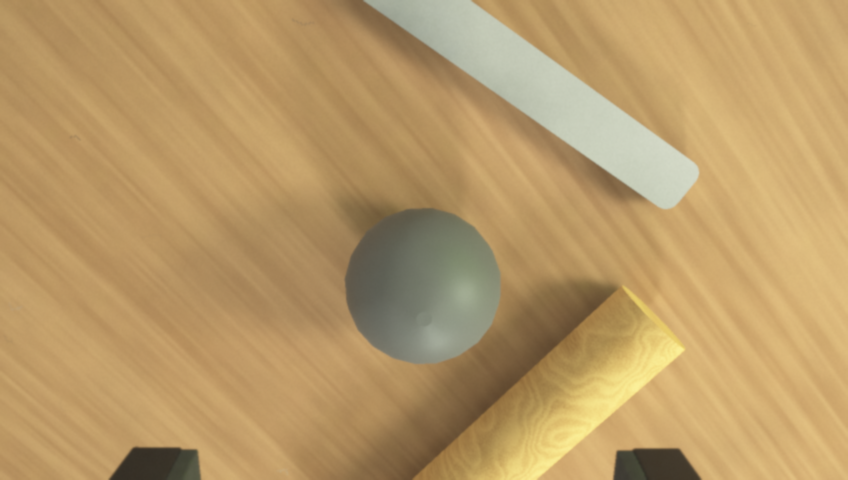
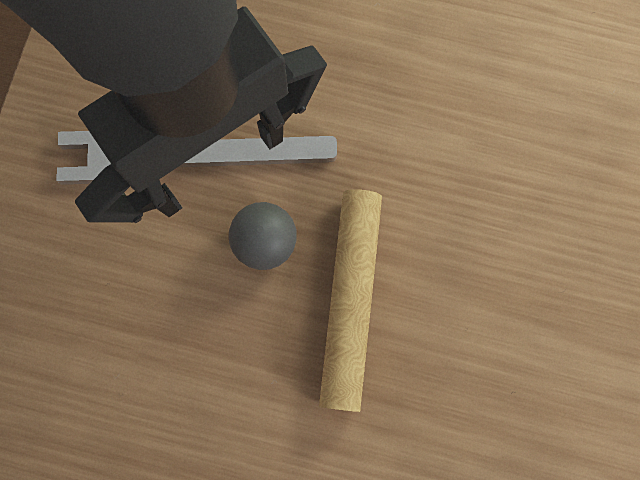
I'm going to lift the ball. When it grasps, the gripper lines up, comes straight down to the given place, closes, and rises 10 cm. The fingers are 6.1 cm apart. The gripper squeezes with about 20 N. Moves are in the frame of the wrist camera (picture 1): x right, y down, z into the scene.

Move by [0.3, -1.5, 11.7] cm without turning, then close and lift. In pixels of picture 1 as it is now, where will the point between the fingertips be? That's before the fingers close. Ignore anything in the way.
[424, 304]

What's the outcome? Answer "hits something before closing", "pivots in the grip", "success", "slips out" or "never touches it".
success

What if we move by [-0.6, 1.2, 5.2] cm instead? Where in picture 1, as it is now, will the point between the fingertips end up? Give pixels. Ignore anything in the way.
[388, 451]
